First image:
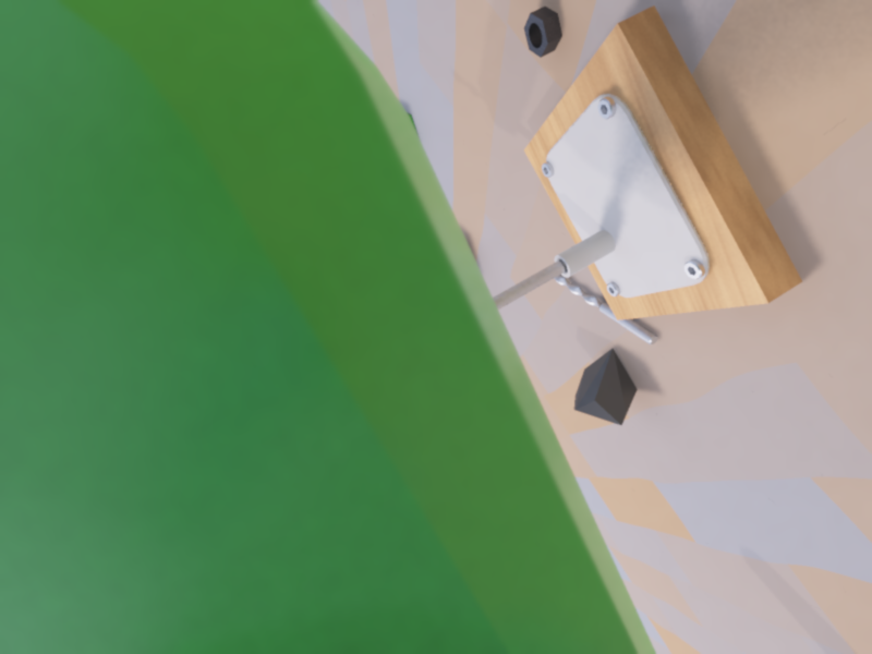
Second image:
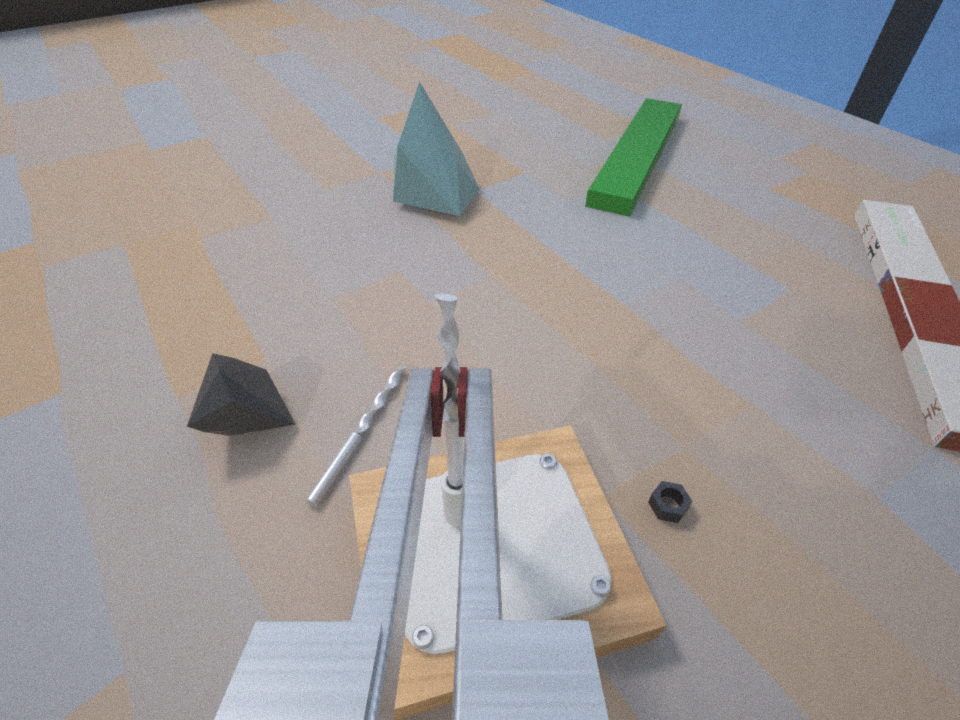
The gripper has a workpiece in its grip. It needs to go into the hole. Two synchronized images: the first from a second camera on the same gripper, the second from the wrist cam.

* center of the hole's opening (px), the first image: (562,266)
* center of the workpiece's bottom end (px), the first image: (561,266)
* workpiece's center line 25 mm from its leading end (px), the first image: (506,297)
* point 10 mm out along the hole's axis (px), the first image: (540,278)
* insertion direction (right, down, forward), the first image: [0.86, -0.49, 0.13]
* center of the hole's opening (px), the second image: (455,481)
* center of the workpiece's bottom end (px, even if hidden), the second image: (456,480)
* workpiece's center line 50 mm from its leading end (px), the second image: (450,374)
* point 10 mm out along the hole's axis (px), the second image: (454,463)
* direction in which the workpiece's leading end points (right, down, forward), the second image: [0.00, 0.69, 0.72]
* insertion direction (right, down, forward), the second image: [0.00, 0.69, 0.72]
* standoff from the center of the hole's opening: 0 mm
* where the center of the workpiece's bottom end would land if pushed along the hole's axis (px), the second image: (456,480)
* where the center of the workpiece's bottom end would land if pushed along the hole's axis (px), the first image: (561,266)
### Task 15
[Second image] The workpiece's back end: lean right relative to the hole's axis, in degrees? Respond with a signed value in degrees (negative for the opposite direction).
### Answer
0
